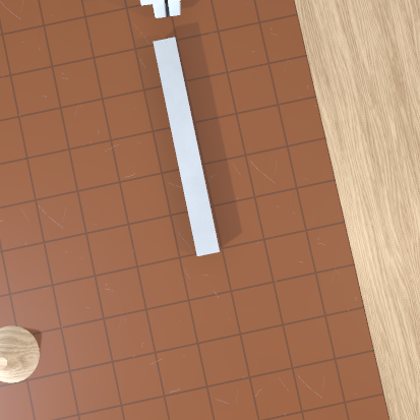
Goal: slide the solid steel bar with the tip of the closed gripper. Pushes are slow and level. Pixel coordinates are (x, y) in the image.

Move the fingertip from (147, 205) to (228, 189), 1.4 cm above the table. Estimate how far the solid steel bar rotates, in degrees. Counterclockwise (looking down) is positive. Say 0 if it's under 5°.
28
